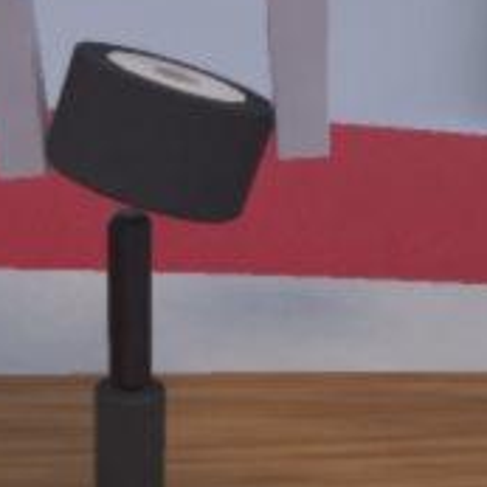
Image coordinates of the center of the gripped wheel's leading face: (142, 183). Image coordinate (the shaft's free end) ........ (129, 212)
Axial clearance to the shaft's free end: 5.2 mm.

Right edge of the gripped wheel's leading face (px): (240, 213)
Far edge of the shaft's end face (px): (129, 208)
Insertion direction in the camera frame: [0.02, 0.90, 0.44]
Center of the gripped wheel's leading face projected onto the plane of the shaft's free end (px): (142, 212)
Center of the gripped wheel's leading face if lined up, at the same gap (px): (129, 182)

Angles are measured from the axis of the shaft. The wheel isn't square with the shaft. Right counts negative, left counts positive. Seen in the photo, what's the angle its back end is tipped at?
-18°

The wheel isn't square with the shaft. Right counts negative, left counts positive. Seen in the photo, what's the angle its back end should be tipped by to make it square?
18°
